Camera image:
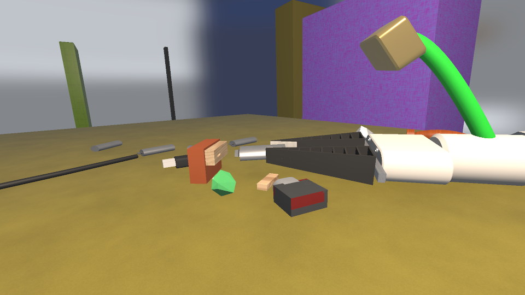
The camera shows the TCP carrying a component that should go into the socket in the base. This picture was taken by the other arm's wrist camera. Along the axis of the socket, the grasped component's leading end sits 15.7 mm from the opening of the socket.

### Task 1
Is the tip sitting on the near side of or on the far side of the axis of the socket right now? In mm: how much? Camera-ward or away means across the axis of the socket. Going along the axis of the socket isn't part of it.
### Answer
Can't tell exactly from this view: probably between 1.0 mm to the near side and 14.0 mm to the far side. A closer look or another angle would help.
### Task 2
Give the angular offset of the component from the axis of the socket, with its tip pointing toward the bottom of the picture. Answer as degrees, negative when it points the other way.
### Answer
2.8
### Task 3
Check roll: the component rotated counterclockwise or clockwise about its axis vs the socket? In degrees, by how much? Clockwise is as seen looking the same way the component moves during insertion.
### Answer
Can't tell exactly from this view: somewhere between 3.0° clockwise and 48.0° counterclockwise. I'd look again from closer, or from another side.
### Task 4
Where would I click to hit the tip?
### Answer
(234, 153)
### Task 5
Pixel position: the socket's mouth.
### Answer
(218, 155)
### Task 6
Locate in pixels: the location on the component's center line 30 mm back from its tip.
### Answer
(261, 152)
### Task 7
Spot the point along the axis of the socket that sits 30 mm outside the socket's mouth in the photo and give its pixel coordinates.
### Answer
(245, 155)
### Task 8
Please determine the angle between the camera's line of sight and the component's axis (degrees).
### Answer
83.3°
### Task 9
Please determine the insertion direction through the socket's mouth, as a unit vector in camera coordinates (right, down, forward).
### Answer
[-0.99, 0.01, 0.13]
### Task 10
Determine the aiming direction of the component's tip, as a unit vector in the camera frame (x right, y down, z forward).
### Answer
[-1.00, 0.05, 0.00]
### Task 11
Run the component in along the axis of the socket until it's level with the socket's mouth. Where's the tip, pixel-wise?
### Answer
(221, 153)
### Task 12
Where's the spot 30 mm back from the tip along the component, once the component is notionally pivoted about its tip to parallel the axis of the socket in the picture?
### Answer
(261, 153)
